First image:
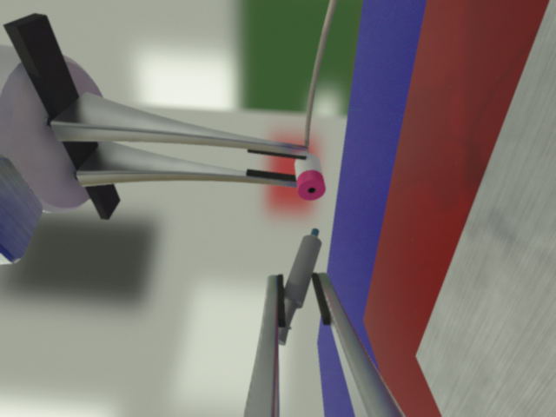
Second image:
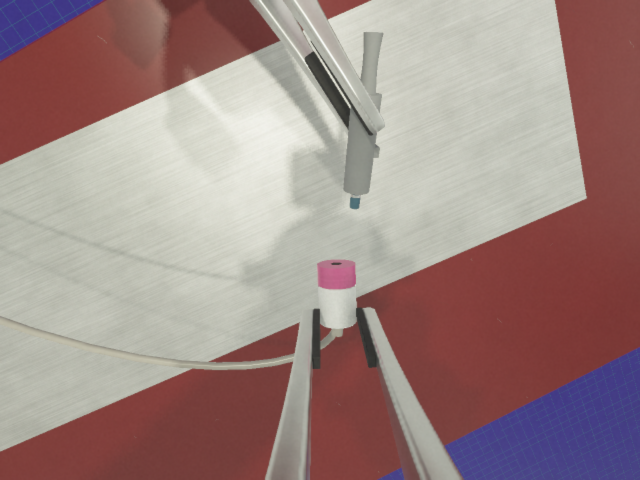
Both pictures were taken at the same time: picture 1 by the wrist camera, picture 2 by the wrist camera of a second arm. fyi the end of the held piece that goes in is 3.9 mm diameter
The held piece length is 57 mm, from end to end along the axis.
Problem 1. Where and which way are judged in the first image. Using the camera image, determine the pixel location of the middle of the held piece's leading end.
(315, 230)
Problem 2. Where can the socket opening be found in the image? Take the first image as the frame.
(311, 190)
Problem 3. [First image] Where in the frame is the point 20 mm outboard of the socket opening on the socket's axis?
(316, 217)
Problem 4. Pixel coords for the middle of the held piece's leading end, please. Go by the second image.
(354, 207)
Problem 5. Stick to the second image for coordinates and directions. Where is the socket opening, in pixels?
(336, 263)
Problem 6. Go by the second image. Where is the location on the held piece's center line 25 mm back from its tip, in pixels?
(361, 141)
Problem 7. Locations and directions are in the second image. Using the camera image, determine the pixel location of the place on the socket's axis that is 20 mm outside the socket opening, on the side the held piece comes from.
(334, 213)
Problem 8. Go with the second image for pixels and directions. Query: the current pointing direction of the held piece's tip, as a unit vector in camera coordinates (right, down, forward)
[-0.05, 0.86, 0.51]
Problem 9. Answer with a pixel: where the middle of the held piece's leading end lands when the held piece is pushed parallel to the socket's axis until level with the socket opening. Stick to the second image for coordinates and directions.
(355, 262)
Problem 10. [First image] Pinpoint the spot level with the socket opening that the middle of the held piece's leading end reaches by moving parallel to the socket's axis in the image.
(310, 200)
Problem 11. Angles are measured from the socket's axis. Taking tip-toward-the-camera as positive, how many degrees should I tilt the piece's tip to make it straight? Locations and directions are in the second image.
21 degrees
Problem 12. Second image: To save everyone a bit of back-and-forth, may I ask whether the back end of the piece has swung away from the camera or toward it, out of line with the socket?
Toward
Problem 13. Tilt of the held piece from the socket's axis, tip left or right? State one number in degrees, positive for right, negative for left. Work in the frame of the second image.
-6
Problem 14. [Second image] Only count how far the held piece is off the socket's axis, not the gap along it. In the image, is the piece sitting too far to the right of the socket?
Yes
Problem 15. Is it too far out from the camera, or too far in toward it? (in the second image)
Too far out from the camera, 1.7 mm.
